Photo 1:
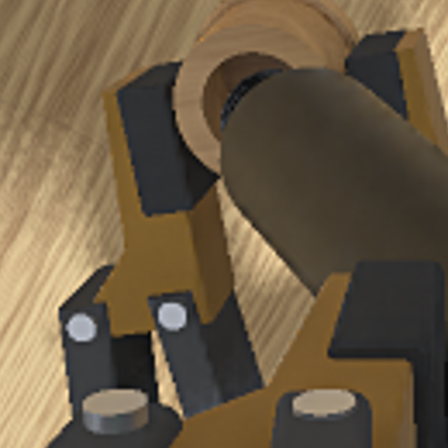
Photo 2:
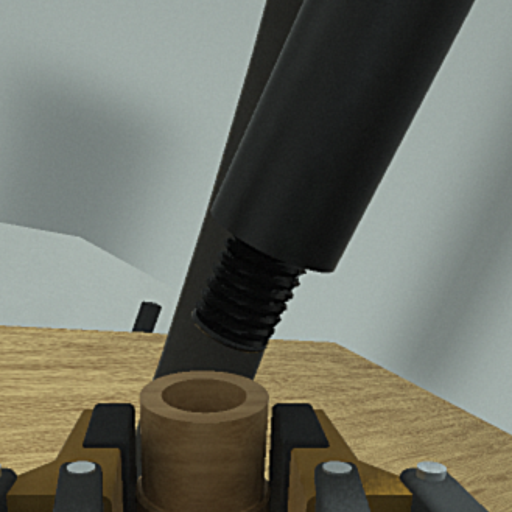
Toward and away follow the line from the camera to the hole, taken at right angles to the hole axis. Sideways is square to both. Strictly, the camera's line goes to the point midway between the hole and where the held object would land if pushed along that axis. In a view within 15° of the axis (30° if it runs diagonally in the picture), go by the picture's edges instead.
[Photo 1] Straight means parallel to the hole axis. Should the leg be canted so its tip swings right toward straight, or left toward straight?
Right

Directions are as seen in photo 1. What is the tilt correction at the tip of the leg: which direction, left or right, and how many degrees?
Right, 19.5°

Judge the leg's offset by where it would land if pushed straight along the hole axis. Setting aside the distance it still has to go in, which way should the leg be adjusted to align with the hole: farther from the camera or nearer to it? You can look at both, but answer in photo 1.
Farther

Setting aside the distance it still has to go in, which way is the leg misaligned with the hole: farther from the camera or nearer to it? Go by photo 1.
Nearer

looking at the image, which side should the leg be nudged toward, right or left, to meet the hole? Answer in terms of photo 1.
left

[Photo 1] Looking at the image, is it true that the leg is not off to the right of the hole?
No

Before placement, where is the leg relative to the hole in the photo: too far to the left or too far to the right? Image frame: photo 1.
It's too far to the right.
